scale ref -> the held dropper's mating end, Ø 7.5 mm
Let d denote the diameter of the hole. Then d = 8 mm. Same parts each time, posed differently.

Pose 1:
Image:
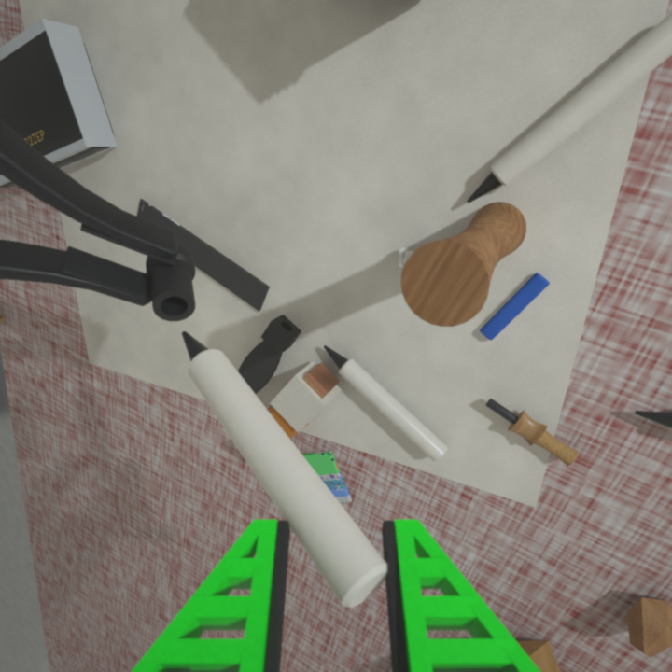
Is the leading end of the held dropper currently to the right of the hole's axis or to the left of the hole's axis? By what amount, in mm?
right, 2.1 mm

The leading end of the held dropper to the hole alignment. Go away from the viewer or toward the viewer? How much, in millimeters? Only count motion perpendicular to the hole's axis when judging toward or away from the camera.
toward, 0.9 mm

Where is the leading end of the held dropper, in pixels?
(184,333)

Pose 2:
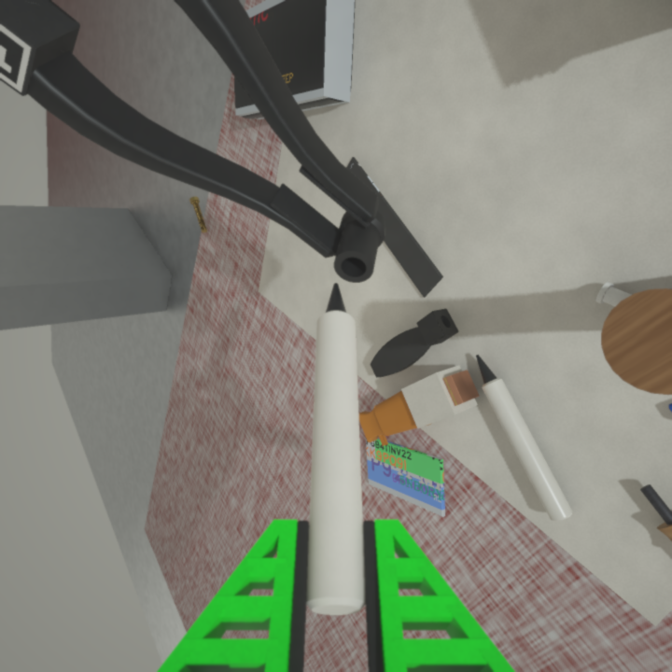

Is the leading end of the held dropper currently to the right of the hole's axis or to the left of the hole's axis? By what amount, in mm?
left, 4.1 mm

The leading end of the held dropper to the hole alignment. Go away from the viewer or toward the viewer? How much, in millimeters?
toward, 2.4 mm

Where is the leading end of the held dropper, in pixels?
(335,284)

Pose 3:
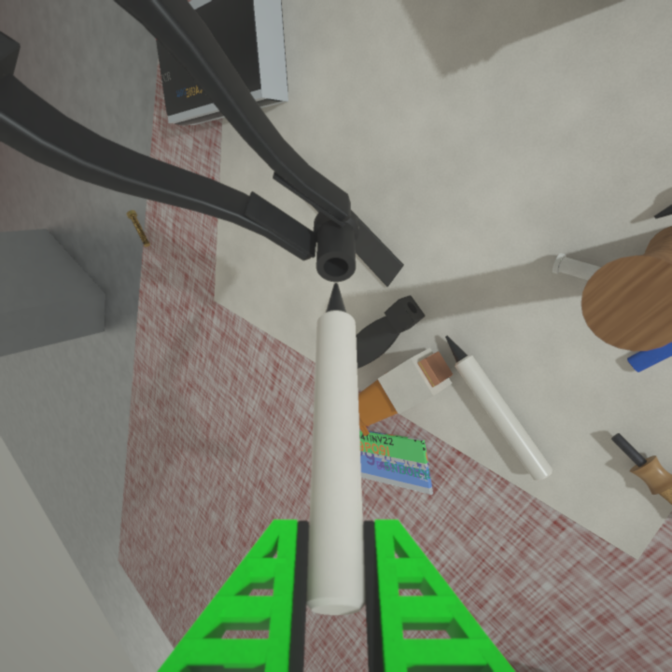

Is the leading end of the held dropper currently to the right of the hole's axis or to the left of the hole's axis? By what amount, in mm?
0.0 mm

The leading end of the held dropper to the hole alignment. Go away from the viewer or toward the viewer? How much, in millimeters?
0.0 mm

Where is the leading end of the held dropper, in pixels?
(336,284)

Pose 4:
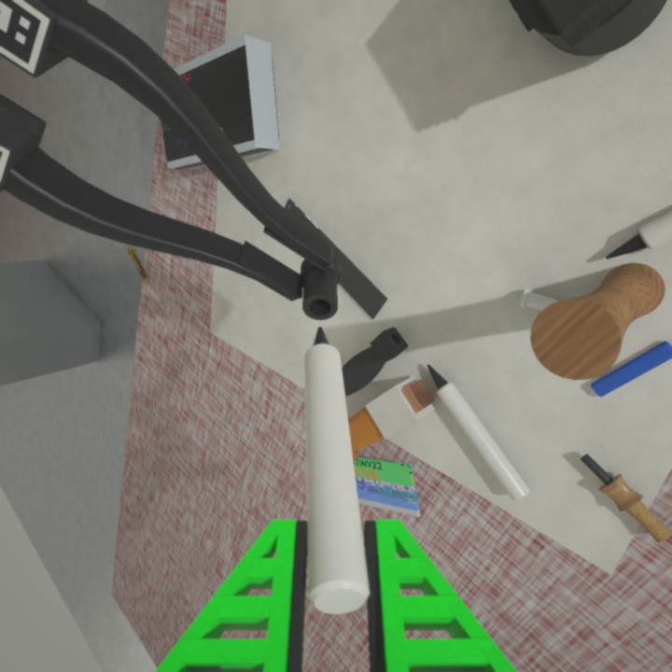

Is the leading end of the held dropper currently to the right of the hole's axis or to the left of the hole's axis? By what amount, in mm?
right, 0.1 mm

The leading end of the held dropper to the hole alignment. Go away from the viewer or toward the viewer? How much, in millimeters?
away, 3.6 mm

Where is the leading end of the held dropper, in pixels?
(320,328)

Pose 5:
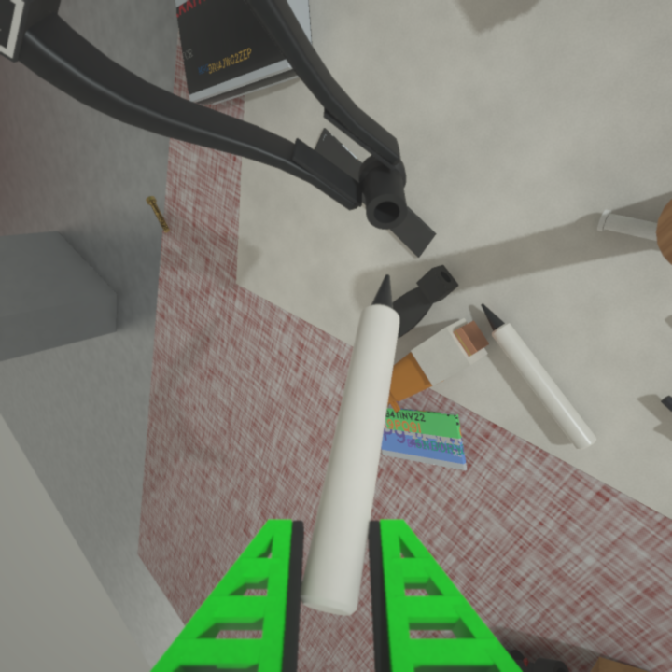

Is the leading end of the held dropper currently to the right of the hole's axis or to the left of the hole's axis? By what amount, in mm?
left, 2.0 mm

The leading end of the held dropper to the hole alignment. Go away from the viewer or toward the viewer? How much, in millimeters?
toward, 9.4 mm

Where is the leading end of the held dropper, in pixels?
(387,276)

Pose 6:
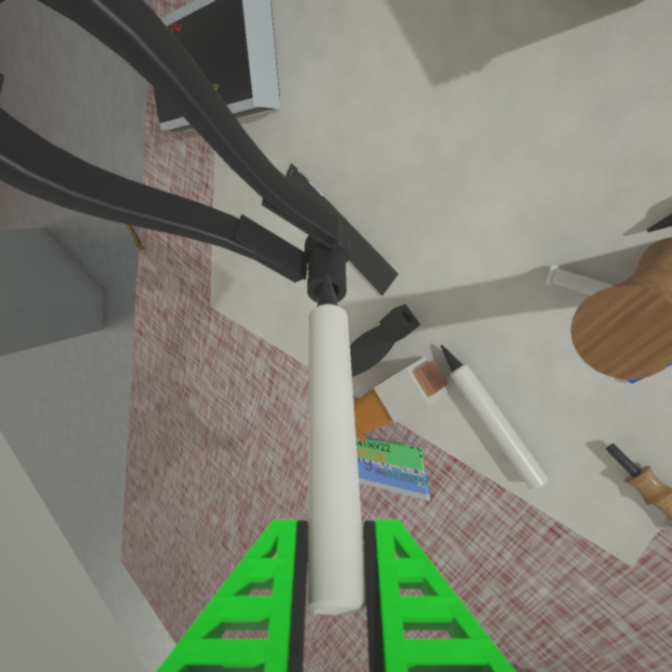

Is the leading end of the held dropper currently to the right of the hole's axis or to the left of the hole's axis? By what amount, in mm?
left, 0.1 mm

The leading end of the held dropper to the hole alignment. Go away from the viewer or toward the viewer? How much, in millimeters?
away, 8.5 mm

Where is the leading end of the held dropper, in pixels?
(326,276)

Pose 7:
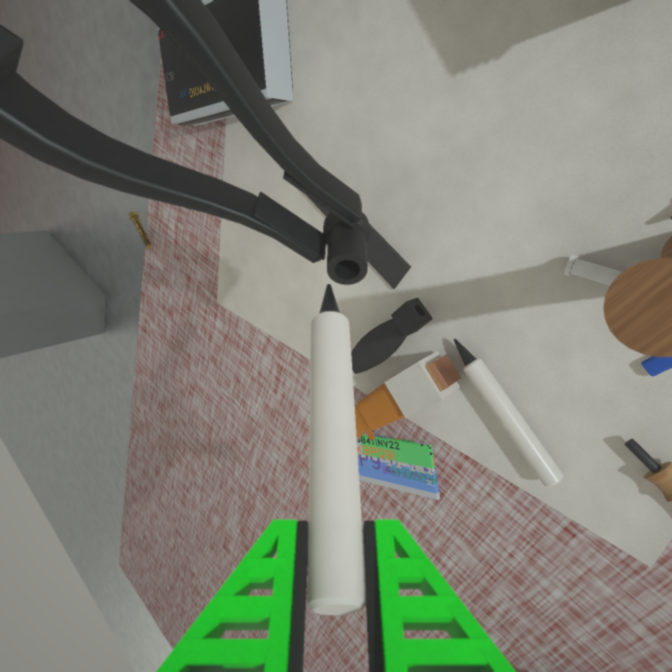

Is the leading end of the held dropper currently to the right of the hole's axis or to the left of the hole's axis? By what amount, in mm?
left, 5.7 mm

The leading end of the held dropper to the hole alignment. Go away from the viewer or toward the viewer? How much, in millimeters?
toward, 2.4 mm

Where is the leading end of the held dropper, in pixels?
(328,285)

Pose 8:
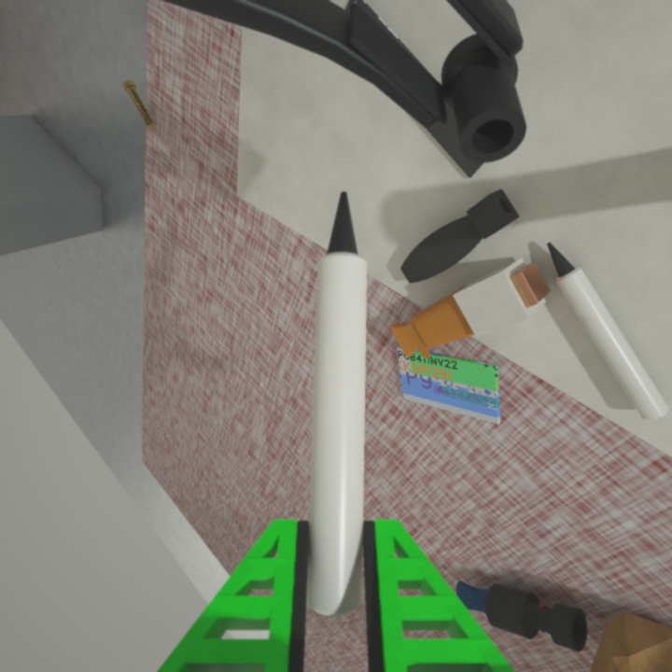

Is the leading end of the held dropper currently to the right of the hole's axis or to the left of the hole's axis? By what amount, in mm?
left, 32.1 mm

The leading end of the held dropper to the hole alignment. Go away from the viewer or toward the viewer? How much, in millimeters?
toward, 7.8 mm

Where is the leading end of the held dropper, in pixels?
(343,192)
